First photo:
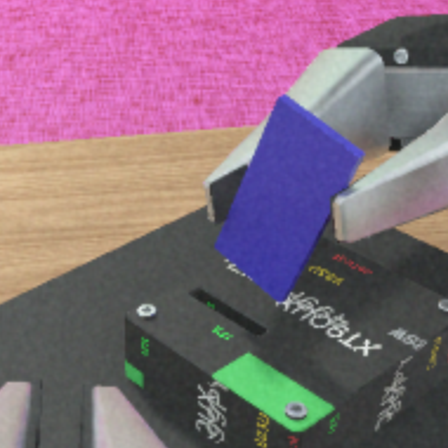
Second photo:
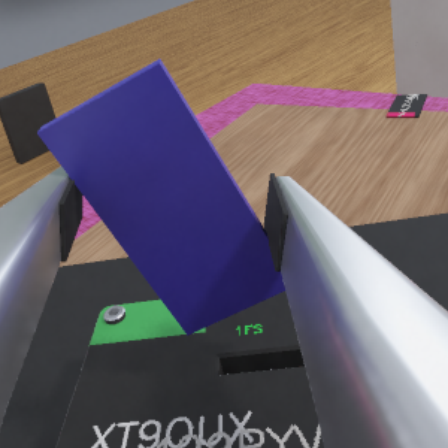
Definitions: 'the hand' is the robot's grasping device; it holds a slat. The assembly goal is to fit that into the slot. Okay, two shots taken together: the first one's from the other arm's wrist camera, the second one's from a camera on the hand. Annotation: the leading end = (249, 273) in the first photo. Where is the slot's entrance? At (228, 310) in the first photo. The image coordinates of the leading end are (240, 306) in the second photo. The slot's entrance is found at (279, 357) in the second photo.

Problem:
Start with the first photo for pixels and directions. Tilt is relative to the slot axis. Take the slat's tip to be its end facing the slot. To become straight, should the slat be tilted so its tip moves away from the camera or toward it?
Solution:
It should be tilted so its tip moves toward the camera.
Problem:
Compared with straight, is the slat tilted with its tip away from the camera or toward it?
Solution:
It's tilted with its tip away from the camera.
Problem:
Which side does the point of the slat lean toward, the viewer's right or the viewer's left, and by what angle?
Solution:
The viewer's left, 15°
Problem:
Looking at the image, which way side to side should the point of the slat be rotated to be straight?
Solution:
Right
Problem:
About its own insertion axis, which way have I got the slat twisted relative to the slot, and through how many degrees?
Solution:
Counterclockwise, through 4 degrees.
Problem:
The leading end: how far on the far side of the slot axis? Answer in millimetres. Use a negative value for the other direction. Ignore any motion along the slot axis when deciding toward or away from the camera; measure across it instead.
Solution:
-3.4
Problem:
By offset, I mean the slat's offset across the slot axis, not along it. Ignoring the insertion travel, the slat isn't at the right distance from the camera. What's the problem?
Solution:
It's too close to the camera.
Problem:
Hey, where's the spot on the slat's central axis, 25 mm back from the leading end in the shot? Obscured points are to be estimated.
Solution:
(278, 212)
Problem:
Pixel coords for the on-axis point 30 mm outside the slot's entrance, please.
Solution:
(235, 227)
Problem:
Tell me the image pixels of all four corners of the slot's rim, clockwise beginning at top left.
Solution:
(190, 293), (201, 287), (269, 328), (257, 335)
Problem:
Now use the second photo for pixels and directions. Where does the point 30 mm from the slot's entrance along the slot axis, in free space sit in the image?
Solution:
(258, 249)
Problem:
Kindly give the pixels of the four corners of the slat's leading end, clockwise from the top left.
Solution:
(188, 326), (294, 276), (296, 286), (188, 336)
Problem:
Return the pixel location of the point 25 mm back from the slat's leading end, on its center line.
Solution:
(182, 221)
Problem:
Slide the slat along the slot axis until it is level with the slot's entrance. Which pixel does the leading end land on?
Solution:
(253, 363)
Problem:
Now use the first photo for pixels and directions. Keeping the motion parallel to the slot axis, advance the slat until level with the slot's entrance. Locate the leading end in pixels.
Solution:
(245, 318)
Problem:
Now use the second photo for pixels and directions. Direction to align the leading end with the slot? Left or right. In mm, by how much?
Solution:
6.3 mm right
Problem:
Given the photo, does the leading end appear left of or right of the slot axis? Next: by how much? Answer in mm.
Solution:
6.3 mm left
